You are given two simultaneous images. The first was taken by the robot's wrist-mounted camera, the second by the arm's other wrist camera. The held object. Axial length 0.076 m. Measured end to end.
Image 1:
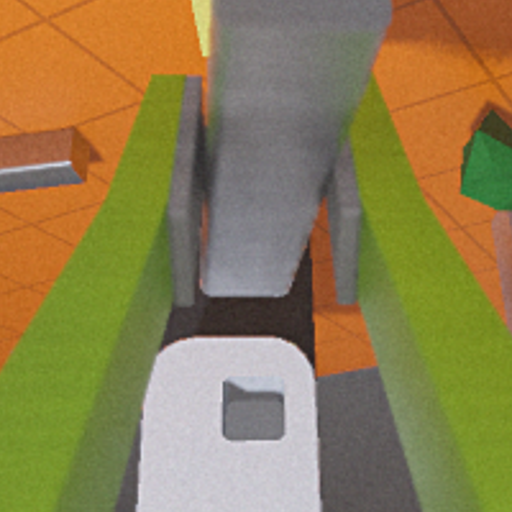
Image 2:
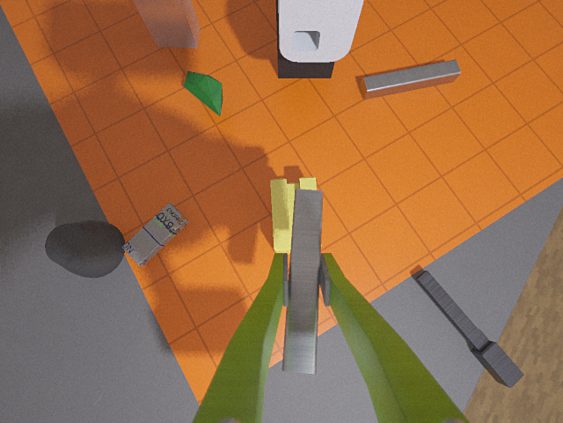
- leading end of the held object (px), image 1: (245, 251)
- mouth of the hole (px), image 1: (253, 407)
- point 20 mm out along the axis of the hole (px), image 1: (252, 382)
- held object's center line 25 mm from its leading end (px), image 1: (256, 192)
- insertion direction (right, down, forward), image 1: [0.00, 0.55, 0.83]
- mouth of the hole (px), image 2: (305, 41)
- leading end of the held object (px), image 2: (308, 195)
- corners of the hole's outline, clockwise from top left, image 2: (292, 30), (320, 30), (317, 51), (292, 51)
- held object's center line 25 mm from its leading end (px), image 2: (305, 246)
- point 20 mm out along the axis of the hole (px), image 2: (306, 74)
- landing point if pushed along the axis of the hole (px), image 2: (305, 42)
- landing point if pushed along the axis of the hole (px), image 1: (253, 404)
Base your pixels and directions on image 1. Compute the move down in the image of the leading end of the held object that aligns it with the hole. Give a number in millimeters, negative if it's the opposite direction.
0.7
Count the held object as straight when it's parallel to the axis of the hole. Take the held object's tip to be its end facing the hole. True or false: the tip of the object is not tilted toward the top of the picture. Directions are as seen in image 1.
False
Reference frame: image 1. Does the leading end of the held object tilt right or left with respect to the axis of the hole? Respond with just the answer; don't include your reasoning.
left
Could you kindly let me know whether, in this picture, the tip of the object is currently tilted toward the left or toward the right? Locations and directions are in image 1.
The tip is tilted toward the left.
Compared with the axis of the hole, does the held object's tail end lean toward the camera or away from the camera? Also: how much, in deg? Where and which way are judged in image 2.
7° toward
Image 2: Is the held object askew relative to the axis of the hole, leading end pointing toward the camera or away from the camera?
away
